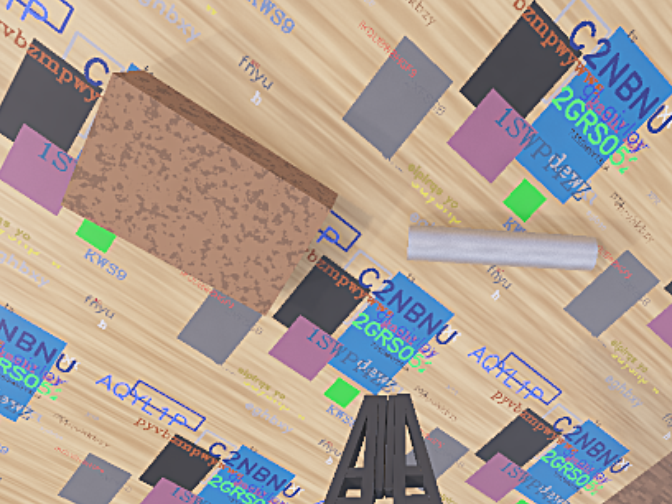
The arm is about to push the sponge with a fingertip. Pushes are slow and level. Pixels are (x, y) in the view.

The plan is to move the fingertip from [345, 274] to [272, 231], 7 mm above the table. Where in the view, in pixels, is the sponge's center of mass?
[207, 199]

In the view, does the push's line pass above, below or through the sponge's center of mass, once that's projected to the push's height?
Through it

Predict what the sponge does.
It slides along with almost no turn.
